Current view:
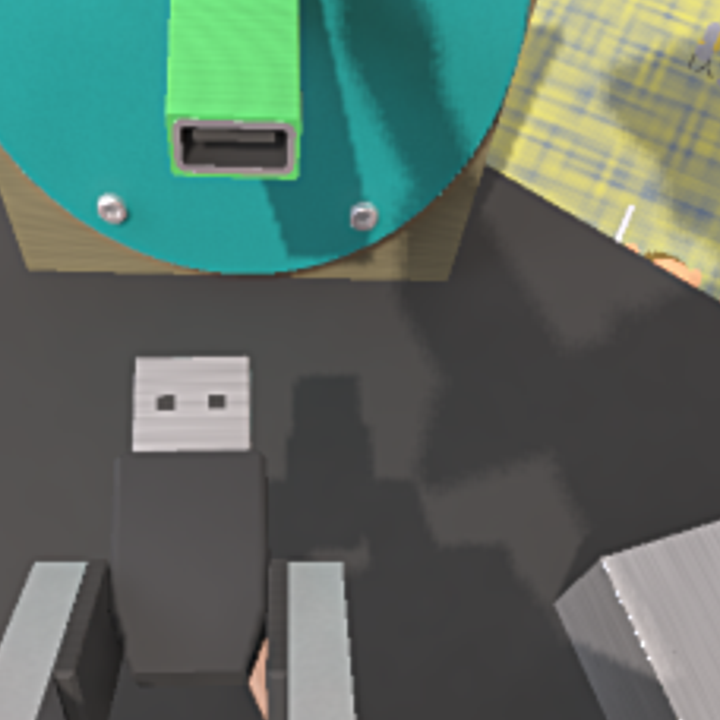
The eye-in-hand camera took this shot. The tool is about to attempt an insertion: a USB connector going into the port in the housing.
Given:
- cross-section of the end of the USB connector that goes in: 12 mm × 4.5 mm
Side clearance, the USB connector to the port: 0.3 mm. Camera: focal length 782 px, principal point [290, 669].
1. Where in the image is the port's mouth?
[234, 148]

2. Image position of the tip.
[194, 369]

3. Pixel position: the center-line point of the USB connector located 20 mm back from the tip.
[192, 538]

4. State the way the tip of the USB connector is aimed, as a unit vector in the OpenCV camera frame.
[-0.03, -0.96, 0.28]

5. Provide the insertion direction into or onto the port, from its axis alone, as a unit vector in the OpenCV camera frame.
[-0.01, -0.96, 0.27]

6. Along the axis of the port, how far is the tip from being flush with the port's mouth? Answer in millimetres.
30 mm

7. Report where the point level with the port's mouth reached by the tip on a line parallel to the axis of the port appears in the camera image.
[200, 151]

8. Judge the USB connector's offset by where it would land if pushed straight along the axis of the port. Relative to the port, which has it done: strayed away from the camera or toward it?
away

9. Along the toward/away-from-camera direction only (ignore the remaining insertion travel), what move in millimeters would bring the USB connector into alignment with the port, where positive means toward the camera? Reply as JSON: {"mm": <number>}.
{"mm": 1}
